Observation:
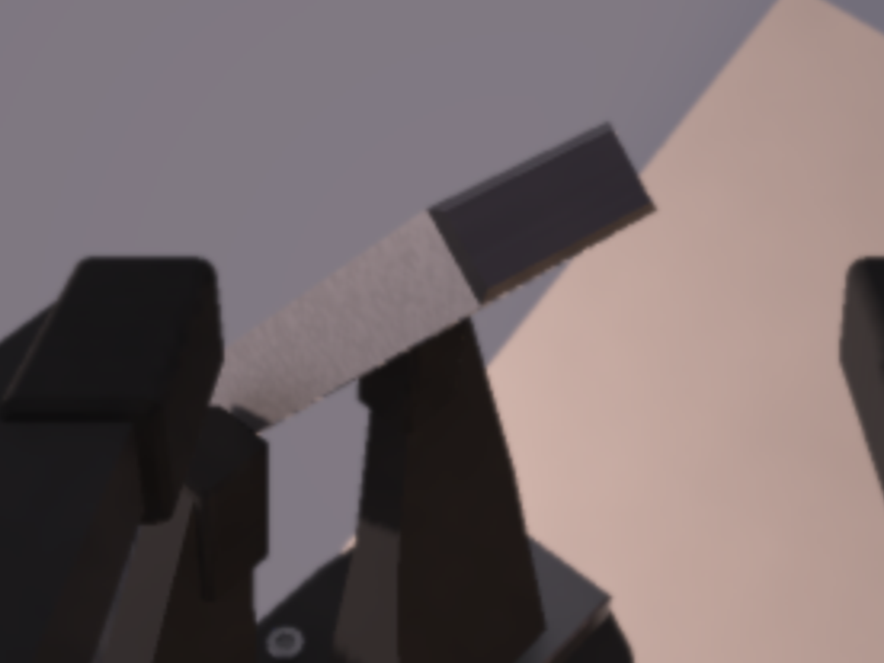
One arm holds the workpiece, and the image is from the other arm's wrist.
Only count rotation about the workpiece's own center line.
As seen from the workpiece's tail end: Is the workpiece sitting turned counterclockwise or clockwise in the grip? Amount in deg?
counterclockwise, 9°
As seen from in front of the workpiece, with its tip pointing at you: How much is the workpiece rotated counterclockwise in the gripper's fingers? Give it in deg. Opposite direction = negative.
-9
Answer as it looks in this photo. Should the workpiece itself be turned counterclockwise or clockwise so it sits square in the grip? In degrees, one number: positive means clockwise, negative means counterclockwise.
-9
